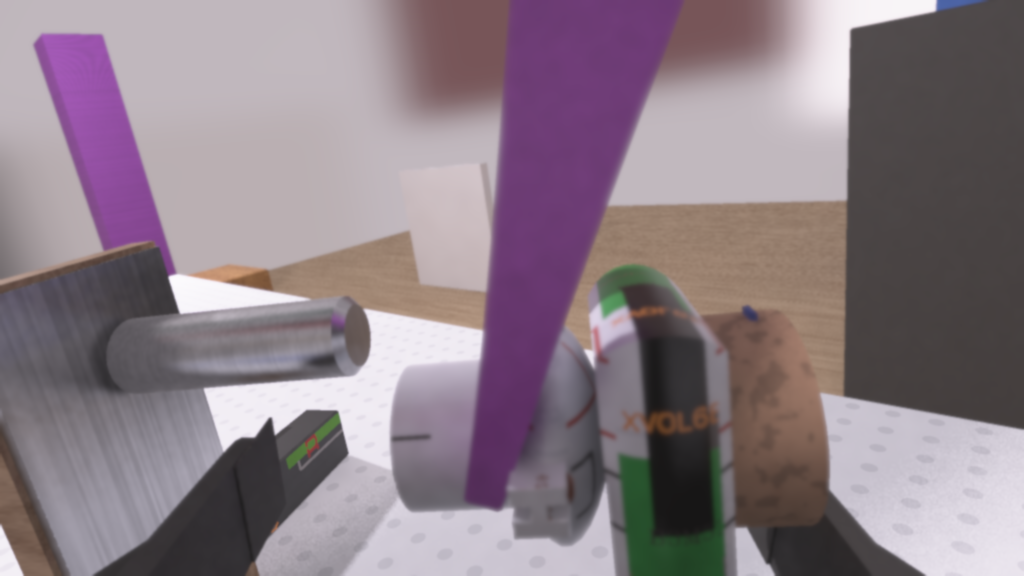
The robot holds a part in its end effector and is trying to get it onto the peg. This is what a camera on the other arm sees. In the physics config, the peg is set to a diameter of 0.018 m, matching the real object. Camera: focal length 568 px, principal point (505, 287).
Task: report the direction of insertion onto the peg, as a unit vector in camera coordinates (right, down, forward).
[-0.98, 0.10, 0.16]

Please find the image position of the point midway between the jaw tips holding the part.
(498, 450)

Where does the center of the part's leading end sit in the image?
(414, 436)

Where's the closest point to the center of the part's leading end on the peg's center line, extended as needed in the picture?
(443, 327)

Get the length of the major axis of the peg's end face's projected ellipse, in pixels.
63

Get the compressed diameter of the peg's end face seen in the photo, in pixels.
27

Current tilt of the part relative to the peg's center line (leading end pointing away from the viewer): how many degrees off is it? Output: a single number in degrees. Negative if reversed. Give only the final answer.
-1

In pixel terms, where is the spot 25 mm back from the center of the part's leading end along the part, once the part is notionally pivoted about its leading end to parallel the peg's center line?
(558, 427)

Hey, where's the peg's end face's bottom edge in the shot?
(359, 366)

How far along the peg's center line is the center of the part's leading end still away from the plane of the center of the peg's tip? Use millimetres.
19.7 mm

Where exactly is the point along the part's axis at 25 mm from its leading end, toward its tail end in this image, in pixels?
(559, 427)

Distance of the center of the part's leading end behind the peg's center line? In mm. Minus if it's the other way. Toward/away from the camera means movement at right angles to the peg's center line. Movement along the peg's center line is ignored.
-22.8

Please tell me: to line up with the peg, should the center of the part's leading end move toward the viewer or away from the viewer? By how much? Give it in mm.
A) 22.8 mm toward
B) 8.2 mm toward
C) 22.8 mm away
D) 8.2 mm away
C

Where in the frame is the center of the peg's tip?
(358, 335)

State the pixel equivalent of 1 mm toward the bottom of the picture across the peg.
4.5
